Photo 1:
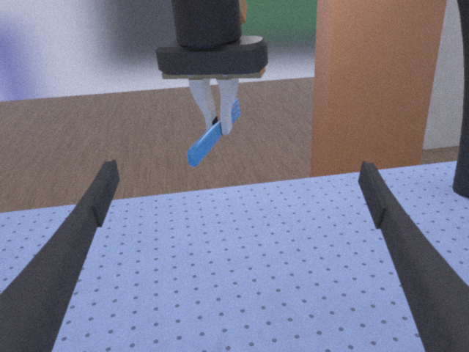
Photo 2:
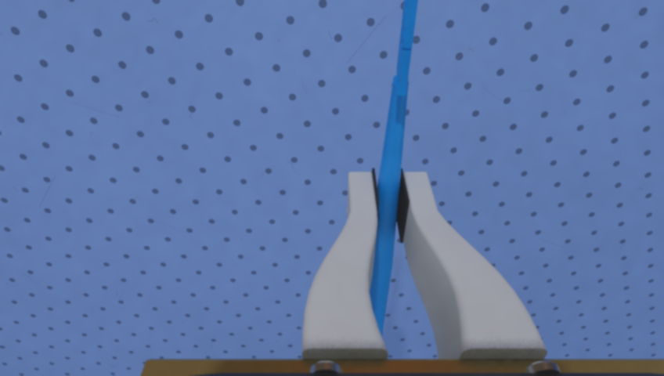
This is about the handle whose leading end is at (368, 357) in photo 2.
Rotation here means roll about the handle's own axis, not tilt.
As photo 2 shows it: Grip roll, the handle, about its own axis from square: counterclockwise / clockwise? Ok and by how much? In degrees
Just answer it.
Clockwise, 7°
